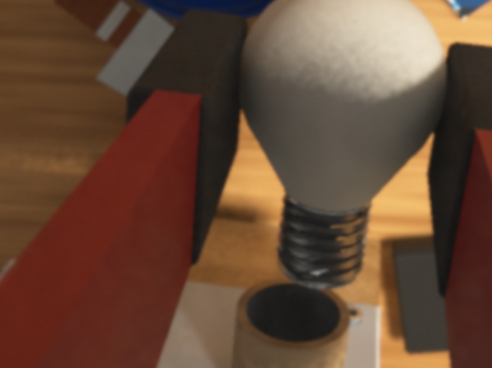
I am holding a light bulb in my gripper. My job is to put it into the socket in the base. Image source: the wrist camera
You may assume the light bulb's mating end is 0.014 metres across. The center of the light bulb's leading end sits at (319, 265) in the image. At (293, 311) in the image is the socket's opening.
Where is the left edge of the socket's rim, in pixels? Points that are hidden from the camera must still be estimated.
(246, 305)
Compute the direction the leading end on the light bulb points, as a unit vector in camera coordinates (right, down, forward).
[-0.10, 0.93, 0.36]
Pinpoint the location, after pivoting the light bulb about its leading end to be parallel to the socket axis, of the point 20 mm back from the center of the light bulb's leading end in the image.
(333, 152)
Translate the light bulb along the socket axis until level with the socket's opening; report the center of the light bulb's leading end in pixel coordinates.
(315, 299)
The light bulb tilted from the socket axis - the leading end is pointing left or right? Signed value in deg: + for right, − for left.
0
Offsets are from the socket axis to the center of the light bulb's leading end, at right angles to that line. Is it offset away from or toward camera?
Away
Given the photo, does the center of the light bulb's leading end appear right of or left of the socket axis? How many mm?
3 mm right
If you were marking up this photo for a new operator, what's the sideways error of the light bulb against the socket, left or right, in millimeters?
Right, 3 mm
